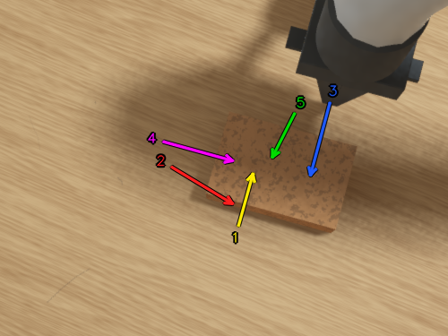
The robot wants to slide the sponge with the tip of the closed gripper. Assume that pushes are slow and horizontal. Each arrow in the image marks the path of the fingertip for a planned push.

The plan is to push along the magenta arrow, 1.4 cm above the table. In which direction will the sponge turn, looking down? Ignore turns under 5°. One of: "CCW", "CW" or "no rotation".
no rotation
